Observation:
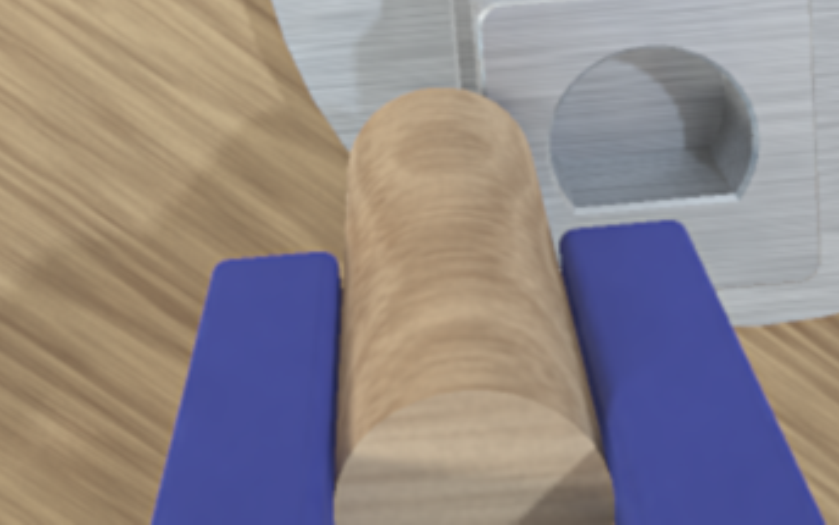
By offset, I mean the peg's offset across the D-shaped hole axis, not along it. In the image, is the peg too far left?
Yes

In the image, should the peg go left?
No

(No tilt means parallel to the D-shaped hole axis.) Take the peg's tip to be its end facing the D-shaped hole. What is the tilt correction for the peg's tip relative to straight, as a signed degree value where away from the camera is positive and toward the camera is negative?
+3°
